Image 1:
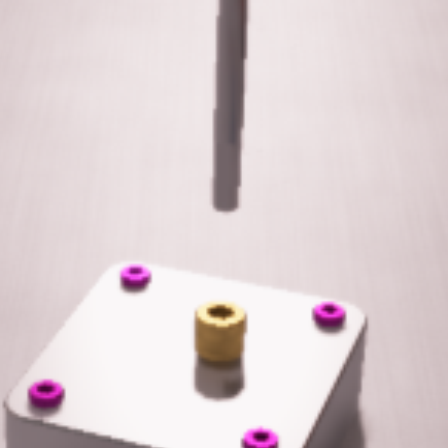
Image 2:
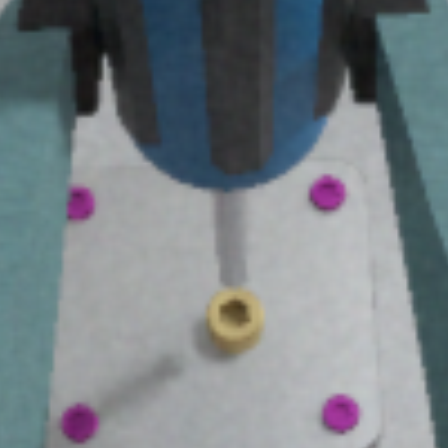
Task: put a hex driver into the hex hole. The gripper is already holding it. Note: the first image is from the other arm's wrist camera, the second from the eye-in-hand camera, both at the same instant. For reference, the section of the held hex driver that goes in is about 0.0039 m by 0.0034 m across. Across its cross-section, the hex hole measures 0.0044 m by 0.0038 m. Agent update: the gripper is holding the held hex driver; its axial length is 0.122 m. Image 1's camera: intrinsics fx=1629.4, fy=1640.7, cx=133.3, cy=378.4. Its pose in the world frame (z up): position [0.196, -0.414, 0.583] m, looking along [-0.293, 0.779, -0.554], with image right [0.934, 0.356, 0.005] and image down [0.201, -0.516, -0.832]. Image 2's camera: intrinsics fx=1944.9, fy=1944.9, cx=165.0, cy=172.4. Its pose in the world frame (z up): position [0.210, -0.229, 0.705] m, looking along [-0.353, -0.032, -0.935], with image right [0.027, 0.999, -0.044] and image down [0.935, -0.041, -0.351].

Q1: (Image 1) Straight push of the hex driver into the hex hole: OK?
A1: Yes. It's lined up and straight, so push it straight in.
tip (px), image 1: (225, 207)
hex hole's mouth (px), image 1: (220, 312)
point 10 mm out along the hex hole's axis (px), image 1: (223, 248)
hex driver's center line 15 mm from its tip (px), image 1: (229, 102)
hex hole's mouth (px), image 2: (234, 313)
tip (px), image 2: (233, 275)
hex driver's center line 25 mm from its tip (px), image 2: (230, 205)
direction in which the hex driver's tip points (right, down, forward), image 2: [0.05, 0.35, 0.93]
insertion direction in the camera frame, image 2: [0.04, 0.35, 0.94]
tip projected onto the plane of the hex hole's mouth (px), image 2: (234, 314)
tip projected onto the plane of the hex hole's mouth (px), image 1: (221, 312)
